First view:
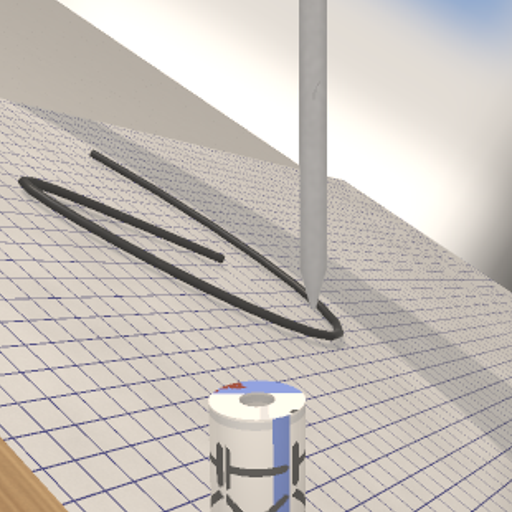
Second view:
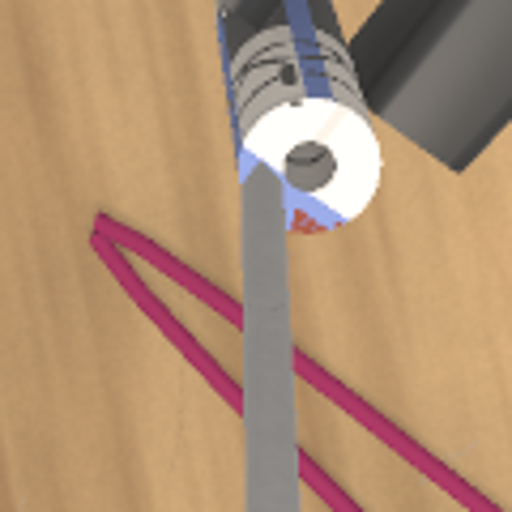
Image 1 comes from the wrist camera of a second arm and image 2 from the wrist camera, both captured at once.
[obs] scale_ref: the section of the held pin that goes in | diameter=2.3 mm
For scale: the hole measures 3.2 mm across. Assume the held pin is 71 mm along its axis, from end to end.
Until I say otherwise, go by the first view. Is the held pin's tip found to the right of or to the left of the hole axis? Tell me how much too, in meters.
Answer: right, 0.0050 m

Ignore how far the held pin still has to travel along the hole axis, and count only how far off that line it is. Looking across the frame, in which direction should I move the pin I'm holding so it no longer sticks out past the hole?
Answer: To the left.

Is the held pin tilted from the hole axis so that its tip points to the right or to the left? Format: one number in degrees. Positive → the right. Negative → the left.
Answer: 0

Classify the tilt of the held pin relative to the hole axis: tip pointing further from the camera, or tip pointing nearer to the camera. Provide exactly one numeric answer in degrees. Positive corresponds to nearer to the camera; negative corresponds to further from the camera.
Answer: 5

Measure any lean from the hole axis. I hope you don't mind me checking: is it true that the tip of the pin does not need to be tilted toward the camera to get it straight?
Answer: Yes

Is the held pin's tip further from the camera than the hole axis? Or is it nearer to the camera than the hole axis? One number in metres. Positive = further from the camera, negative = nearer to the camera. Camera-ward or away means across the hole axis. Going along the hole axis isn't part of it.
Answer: -0.0005
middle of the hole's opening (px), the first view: x=257, y=399
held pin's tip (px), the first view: x=313, y=309
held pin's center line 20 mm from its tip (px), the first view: x=313, y=76
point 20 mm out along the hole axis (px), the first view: x=255, y=178
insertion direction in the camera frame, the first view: [0.00, 0.98, 0.21]
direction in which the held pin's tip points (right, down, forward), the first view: [0.01, 0.99, 0.13]
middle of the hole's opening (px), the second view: x=309, y=166
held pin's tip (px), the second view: x=261, y=163
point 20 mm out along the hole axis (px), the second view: x=341, y=303
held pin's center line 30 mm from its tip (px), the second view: x=270, y=446
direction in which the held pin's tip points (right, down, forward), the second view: [-0.08, -0.29, 0.95]
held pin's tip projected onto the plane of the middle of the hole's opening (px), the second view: x=252, y=112
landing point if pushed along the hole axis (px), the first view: x=312, y=401

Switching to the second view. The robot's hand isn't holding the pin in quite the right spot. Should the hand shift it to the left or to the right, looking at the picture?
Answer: It should shift it to the right.

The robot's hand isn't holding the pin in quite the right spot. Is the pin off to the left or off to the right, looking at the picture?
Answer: It's off to the left.
